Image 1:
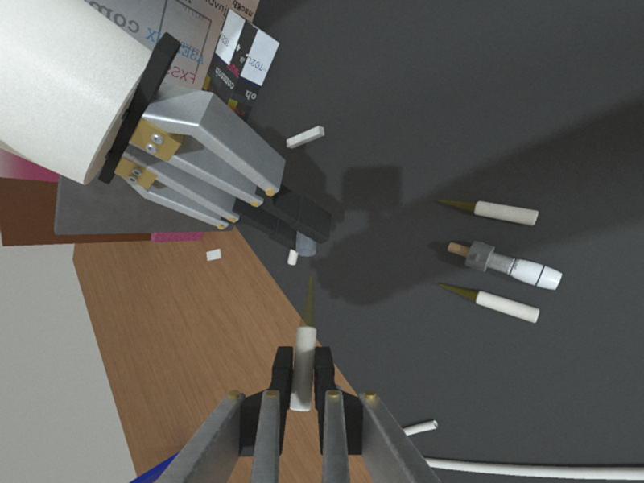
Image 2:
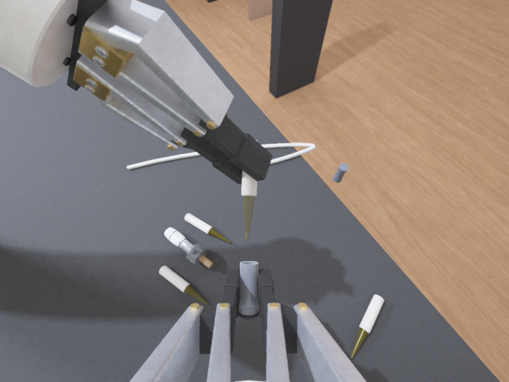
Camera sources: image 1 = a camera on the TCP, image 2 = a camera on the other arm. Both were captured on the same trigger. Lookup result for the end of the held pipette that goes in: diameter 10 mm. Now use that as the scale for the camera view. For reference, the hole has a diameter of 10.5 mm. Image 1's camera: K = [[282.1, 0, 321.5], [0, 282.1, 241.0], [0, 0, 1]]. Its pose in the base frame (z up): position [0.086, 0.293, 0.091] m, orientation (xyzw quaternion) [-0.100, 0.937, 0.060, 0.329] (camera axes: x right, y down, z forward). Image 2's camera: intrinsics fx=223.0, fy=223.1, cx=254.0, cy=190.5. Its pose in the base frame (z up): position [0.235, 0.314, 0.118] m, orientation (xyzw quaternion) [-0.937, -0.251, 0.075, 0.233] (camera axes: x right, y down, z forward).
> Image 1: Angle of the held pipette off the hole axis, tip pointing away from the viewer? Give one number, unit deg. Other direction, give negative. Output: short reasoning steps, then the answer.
If it were straight, the held pipette would be seen about 72° from end-on
It's seen about 72° from end-on
Its tail end leans 72 - 72 = 0°
Answer: 0
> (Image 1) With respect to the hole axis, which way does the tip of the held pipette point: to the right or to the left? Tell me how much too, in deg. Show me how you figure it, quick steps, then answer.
Tip at x=311, y=276
50 mm back along its center line: x=304, y=355
If it were straight, that would be at x=308, y=355
The difference has a component of 4.3 px to the left
At about 1.66 px/mm, that's 4.3 / 1.66 = 2.6 mm
Its tail end leans asin(2.6 / 50) = 3° that way, so its tip points to the right
Answer: Right, 3°
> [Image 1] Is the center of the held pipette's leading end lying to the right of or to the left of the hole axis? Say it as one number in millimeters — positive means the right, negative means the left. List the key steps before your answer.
Tip at x=311, y=276, hole at x=305, y=252
Gap along the axis ≈ 16.8 mm
Pushed straight in, it lands at x=312, y=253
Its miss has a component of 6.4 px to the right
Scale that way ≈ 1.43 px/mm
Offset = 6.4 / 1.43 = 4.5 mm
Answer: 4.5
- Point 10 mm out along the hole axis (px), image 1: x=305, y=265
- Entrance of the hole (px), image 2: x=249, y=262
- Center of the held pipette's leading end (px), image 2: x=247, y=239
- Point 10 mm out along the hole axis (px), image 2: x=249, y=249
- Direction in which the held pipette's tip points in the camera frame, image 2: [-0.04, 1.00, -0.06]
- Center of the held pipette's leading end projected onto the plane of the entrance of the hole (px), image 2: x=246, y=261
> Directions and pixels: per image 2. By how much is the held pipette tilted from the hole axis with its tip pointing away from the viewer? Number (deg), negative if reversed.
2
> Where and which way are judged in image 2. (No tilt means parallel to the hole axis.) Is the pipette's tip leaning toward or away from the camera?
It's leaning away from the camera.
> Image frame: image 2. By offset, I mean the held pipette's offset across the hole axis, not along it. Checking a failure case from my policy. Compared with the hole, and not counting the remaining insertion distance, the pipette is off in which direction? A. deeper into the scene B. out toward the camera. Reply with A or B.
A
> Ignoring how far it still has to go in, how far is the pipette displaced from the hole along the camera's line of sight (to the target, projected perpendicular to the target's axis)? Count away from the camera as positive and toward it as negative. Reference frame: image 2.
+4.3 mm
